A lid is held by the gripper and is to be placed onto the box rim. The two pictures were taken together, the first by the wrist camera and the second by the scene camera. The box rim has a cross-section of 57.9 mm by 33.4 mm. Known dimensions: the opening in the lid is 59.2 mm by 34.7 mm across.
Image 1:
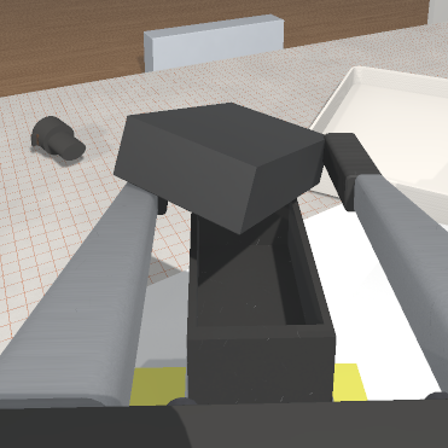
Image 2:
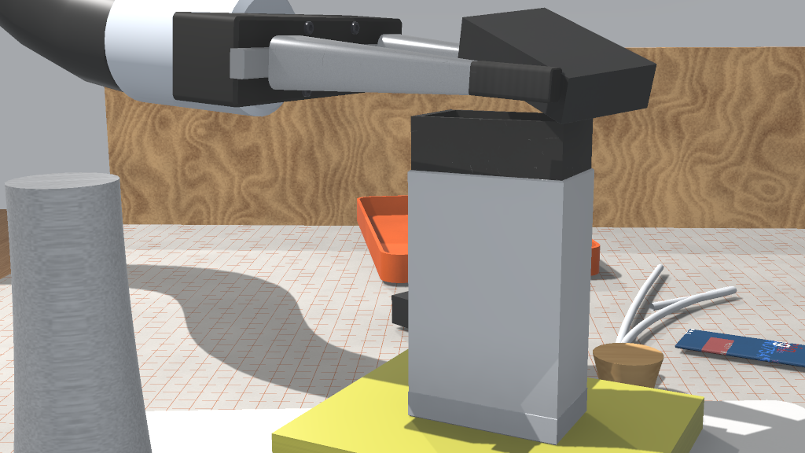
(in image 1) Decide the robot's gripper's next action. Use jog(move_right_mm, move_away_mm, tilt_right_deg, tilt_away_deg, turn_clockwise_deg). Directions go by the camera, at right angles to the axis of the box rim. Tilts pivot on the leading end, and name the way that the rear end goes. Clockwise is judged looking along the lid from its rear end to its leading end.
jog(6.6, -15.1, -13, -14, -31)
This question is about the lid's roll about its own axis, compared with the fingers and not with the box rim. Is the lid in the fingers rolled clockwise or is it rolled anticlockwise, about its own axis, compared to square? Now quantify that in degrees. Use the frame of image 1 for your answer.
Clockwise, 30°
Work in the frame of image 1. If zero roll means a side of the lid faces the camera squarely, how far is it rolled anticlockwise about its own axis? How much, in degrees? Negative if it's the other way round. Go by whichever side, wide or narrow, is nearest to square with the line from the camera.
-22
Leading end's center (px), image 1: (227, 180)
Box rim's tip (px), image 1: (250, 249)
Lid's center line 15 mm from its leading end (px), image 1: (240, 131)
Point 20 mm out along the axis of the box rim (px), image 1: (251, 185)
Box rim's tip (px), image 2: (502, 115)
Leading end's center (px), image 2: (548, 82)
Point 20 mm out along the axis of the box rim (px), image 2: (503, 59)
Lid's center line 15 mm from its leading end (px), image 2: (555, 43)
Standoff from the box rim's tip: 11.8 mm
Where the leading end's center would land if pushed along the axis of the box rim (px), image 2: (547, 115)
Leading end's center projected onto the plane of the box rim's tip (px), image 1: (227, 214)
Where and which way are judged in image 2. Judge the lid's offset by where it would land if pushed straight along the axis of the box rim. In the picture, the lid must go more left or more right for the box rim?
More left
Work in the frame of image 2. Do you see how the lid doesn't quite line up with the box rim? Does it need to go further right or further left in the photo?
It needs to go further left.
